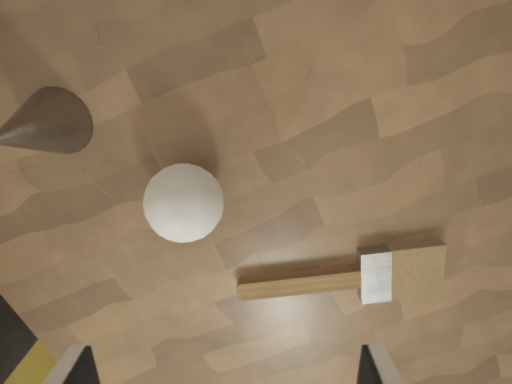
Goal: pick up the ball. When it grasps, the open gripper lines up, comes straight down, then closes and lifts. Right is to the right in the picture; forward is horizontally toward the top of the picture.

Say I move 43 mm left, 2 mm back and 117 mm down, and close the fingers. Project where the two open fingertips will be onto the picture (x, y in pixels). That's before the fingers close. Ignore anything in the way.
[112, 217] and [240, 216]

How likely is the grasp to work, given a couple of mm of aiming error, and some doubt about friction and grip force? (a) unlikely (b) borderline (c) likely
a

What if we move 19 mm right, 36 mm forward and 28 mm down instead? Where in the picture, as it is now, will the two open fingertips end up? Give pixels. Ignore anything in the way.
[168, 229] and [399, 227]

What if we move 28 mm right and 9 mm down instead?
[190, 345] and [431, 344]

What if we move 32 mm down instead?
[132, 301] and [335, 300]

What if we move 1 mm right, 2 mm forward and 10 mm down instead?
[112, 339] and [353, 338]

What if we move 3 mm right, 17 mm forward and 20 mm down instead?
[121, 286] and [355, 285]

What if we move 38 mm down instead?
[137, 292] and [332, 291]

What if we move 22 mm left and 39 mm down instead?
[88, 290] and [281, 289]
